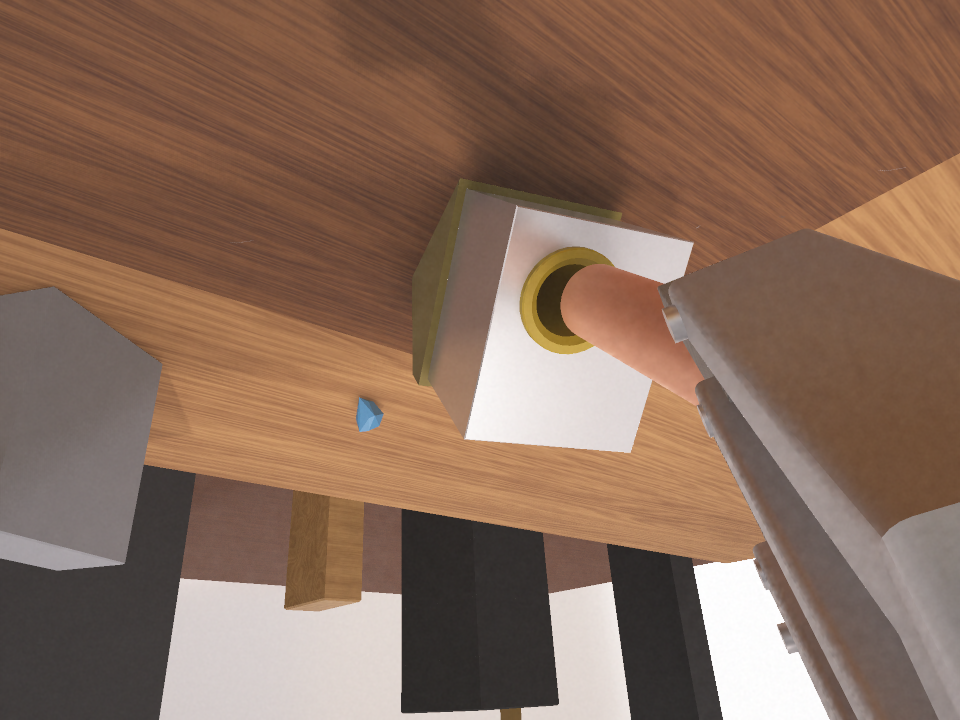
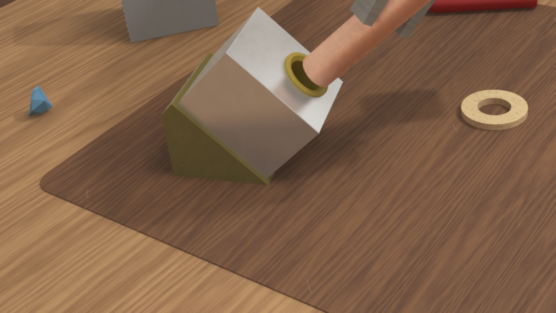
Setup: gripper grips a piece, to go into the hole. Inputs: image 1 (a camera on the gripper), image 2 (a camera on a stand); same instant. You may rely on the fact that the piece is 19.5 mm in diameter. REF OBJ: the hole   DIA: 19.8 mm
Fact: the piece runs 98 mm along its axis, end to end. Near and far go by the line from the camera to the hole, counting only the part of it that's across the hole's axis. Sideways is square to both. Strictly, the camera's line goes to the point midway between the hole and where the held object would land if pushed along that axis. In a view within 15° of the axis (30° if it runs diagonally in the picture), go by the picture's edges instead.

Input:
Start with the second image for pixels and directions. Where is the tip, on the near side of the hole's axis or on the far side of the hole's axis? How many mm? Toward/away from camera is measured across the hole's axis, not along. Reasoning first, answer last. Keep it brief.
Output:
The second image: tip at [316, 71], hole at [307, 73]
The first image: tip at [595, 301], hole at [574, 302]
Let g be the gap along the axis, d the offset away from the second image's camera, and s the offset downward in the second image
s ≈ 2.7 mm
In the second image it looks 4.0 mm out along the axis: 0.84 g + 0.54 d = 4.0
In the first image it looks 4.6 mm out along the axis: 0.48 g - 0.87 d - 0.13 s = 4.6
Solving: g = 6.2 mm, d = -2.3 mm
Final answer: 2.3 mm to the near side

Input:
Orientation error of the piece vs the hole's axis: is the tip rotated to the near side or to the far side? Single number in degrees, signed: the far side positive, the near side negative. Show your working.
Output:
Tip at [316, 71]
50 mm back along its center line: [380, 16]
If it were straight, that would be at [378, 14]
The difference has a component of 0.2 px to the far side
At about 0.92 px/mm, that's 0.2 / 0.92 = 0.2 mm
Its back end leans asin(0.2 / 50) = 0° that way
Final answer: 0

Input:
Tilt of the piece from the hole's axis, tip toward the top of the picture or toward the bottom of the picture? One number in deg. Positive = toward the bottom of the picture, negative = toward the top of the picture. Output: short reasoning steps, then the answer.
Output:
Tip at [316, 71]
50 mm back along its center line: [380, 16]
If it were straight, that would be at [378, 14]
The difference has a component of 3.7 px toward the bottom of the picture
At about 1.98 px/mm, that's 3.7 / 1.98 = 1.9 mm
Its back end leans asin(1.9 / 50) = 2° that way, so its tip points toward the top of the picture
Final answer: -2

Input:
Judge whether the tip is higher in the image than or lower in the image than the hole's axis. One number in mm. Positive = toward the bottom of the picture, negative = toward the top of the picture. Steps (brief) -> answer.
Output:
Tip at [316, 71], hole at [307, 73]
Gap along the axis ≈ 6.2 mm
Pushed straight in, it lands at [309, 78]
Its miss has a component of 5.0 px toward the bottom of the picture
Scale that way ≈ 1.84 px/mm
Offset = 5.0 / 1.84 = 2.7 mm
Final answer: 2.7

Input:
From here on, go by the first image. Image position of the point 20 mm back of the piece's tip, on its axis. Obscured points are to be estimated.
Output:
[635, 319]

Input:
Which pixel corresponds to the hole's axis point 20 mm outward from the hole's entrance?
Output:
[608, 323]

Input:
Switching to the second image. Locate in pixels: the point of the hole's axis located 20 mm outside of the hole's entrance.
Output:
[331, 51]

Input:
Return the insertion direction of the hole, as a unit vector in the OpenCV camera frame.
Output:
[-0.59, 0.52, 0.61]

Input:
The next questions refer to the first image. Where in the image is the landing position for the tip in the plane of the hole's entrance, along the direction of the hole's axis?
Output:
[585, 296]

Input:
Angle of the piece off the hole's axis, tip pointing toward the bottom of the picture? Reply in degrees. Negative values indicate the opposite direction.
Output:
2

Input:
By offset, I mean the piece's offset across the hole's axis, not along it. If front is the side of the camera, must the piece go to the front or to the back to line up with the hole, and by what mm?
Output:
To the front, 1.9 mm.

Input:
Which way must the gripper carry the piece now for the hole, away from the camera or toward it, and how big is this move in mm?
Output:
Toward the camera, 1.9 mm.
